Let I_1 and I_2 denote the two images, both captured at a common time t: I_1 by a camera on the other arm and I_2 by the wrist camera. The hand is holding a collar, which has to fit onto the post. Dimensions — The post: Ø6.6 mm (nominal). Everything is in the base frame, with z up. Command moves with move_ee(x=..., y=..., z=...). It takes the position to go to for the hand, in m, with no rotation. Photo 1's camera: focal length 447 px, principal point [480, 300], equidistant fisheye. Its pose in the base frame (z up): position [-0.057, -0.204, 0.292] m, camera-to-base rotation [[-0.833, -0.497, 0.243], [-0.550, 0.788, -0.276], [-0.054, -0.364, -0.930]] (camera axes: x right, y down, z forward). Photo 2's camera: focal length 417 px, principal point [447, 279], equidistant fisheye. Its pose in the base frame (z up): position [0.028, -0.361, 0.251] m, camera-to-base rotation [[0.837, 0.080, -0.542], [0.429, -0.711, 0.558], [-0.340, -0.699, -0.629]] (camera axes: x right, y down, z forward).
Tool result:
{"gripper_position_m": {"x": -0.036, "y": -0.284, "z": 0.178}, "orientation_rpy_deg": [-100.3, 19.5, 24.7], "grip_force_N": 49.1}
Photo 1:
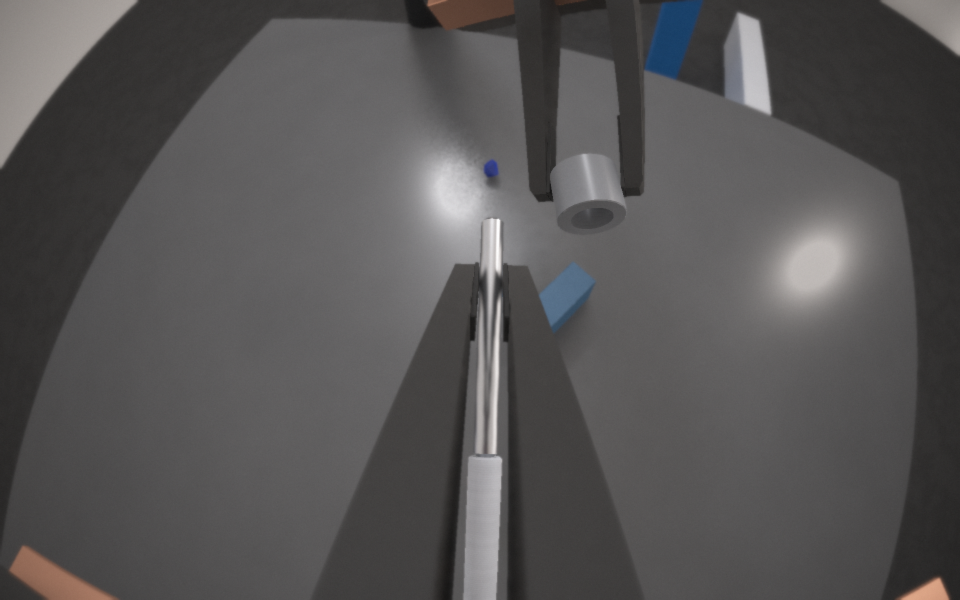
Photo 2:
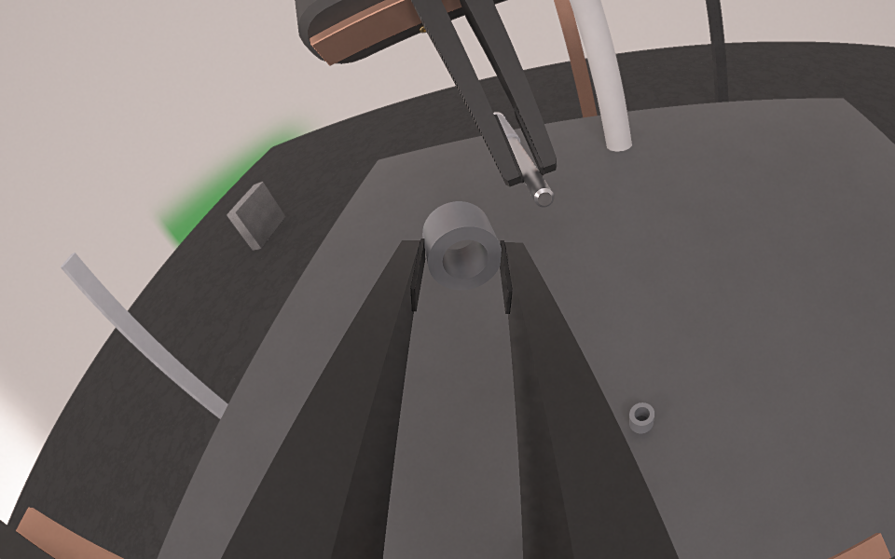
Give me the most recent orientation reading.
[-100.3, 19.5, 24.7]

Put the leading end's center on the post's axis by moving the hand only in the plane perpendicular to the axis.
move_ee(x=-0.011, y=-0.269, z=0.179)
